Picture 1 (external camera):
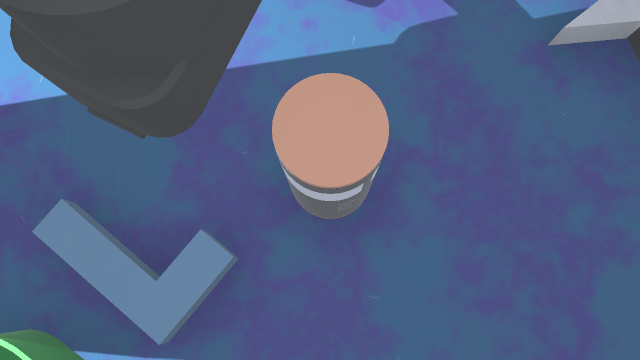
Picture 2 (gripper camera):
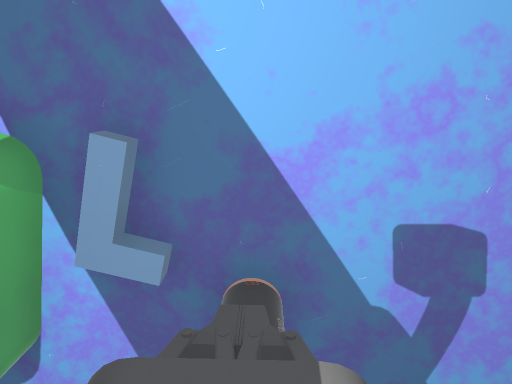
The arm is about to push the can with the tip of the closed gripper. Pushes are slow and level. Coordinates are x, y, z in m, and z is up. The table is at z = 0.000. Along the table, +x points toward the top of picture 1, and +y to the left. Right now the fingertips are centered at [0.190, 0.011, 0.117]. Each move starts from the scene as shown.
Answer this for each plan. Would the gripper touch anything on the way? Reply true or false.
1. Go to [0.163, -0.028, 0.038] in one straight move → true
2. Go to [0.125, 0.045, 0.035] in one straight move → false
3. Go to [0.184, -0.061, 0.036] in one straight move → true
